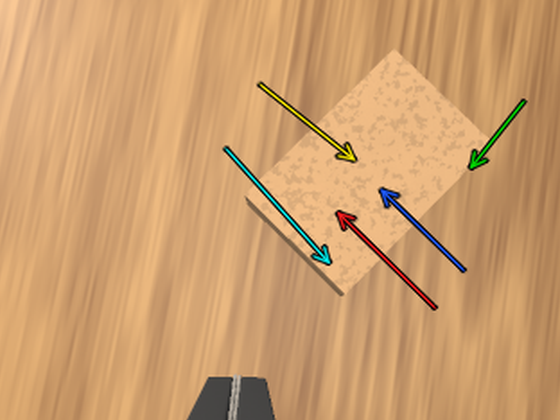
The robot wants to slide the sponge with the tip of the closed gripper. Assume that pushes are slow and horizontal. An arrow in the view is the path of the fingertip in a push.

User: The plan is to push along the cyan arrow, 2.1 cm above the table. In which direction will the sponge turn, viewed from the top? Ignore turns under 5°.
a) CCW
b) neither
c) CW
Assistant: a
